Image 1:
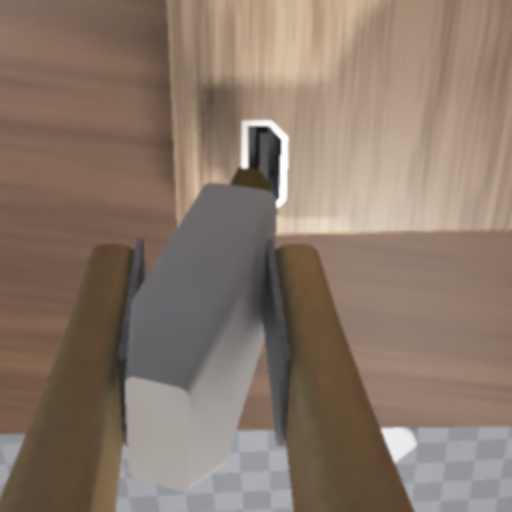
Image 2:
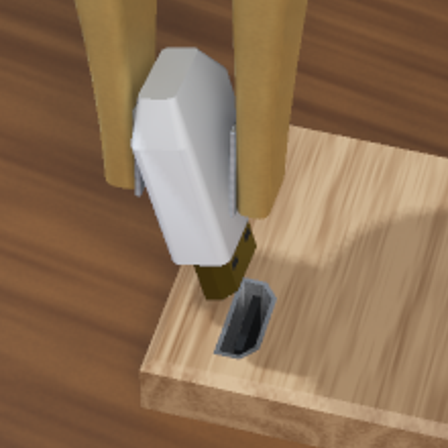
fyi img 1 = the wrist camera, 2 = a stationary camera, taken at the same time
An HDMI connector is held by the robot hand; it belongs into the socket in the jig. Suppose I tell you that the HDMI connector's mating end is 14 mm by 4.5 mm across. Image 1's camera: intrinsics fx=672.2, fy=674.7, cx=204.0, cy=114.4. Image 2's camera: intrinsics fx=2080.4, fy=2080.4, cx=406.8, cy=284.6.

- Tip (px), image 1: (254,215)
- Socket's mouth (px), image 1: (264,169)
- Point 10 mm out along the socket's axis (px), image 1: (270,206)
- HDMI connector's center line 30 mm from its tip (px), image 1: (184,375)
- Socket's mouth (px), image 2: (247,319)
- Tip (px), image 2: (234,269)
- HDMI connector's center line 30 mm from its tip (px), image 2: (181,113)
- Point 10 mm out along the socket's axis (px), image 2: (248,277)
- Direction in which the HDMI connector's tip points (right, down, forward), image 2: [0.19, 0.72, 0.66]
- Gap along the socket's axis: 0.012 m
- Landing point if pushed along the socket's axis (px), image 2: (233,318)
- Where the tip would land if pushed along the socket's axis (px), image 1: (249,171)
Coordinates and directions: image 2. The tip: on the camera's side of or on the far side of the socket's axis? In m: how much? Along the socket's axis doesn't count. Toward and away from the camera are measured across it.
0.000 m
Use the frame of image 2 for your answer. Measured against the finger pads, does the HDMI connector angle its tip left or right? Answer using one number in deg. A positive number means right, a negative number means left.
+16.4
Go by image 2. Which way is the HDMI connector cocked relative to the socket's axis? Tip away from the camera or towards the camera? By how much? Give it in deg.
Towards, 7.6°
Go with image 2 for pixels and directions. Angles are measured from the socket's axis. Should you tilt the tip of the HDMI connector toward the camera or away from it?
away
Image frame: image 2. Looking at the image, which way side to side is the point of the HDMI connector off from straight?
Right
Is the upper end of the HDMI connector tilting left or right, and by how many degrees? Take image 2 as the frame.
Left, 14.9 degrees
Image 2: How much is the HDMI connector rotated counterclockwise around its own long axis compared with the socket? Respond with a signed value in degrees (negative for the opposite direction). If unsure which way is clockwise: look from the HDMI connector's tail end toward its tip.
-1.3
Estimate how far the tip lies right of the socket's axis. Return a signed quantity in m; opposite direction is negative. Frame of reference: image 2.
-0.002
